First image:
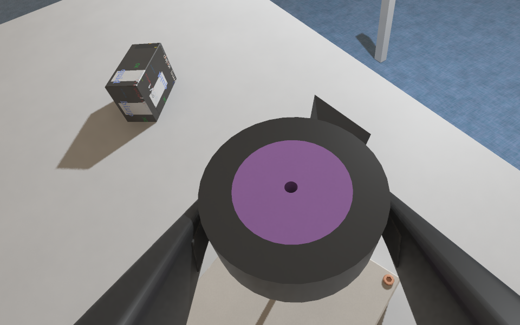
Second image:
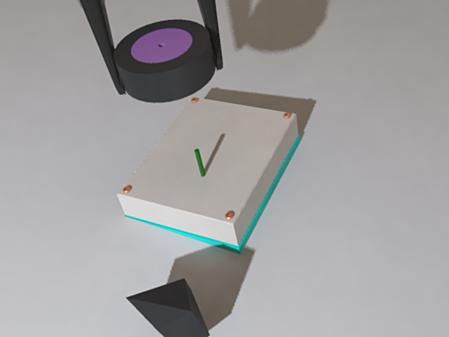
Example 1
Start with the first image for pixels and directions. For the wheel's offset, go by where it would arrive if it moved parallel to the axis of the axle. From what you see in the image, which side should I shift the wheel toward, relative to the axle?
The left

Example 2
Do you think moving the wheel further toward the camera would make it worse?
Yes
